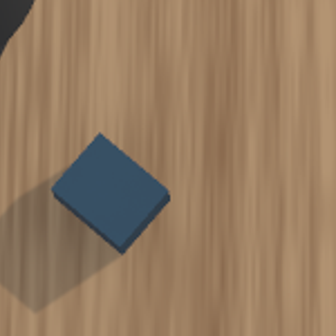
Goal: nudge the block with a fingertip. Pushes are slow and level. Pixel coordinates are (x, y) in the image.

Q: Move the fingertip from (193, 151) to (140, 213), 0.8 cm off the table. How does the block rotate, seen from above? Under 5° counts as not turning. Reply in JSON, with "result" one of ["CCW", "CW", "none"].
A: {"result": "CW"}
